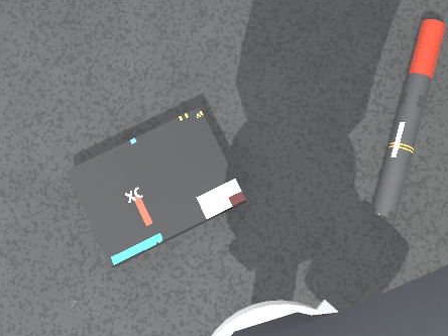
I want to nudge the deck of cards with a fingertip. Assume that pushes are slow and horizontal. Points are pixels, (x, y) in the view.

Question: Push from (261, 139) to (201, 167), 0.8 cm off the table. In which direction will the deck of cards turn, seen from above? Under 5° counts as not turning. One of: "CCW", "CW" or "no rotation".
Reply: no rotation
